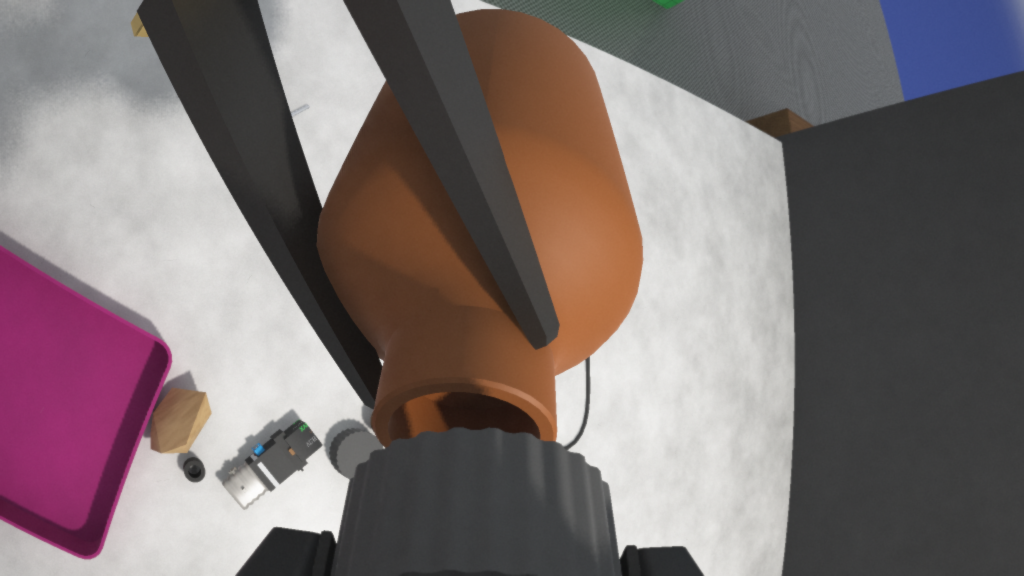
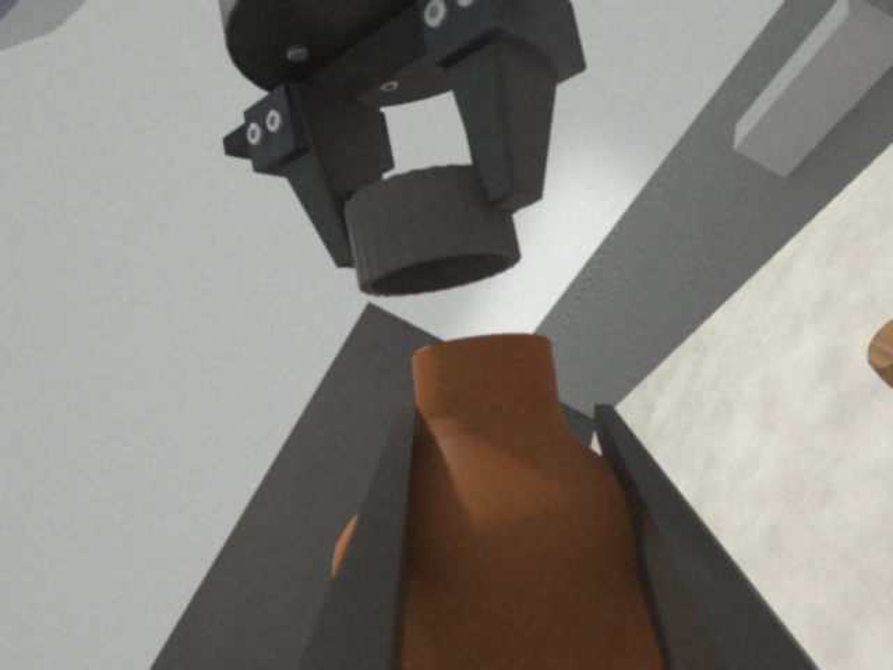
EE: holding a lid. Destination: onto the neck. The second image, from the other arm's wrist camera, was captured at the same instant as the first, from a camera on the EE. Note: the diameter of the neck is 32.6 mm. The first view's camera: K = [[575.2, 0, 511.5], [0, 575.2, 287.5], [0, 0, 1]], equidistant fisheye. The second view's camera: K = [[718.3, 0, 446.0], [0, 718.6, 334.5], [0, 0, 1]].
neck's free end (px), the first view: (463,437)
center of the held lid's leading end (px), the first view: (479,510)
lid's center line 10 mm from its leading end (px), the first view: (477,570)
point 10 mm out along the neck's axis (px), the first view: (459,487)
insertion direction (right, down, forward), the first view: [0.01, -0.68, 0.73]
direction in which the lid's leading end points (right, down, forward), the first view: [-0.01, -0.59, 0.81]
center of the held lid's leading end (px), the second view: (440,275)
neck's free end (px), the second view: (481,348)
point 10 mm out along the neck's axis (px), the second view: (476,307)
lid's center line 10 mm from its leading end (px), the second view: (432,234)
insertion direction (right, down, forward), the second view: [0.10, 0.97, -0.21]
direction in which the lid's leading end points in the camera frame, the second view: [0.19, 0.97, -0.13]
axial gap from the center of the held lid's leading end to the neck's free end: 18 mm
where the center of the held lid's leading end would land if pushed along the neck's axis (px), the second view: (448,348)
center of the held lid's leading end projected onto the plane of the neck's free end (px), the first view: (484,413)

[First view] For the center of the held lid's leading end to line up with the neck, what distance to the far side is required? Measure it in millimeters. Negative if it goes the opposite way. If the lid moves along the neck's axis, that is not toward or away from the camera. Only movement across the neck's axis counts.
8

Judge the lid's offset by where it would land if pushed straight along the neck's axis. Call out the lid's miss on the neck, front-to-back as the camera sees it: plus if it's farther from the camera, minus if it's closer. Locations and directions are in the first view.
-8 mm

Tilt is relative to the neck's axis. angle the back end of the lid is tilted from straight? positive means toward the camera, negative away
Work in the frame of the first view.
+7°

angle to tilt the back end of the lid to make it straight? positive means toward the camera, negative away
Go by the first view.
-7°

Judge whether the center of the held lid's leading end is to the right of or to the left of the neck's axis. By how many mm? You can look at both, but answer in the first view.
3 mm right

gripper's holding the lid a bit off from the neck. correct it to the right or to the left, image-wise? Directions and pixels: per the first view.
to the left

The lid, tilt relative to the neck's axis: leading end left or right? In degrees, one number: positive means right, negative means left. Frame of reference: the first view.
-1
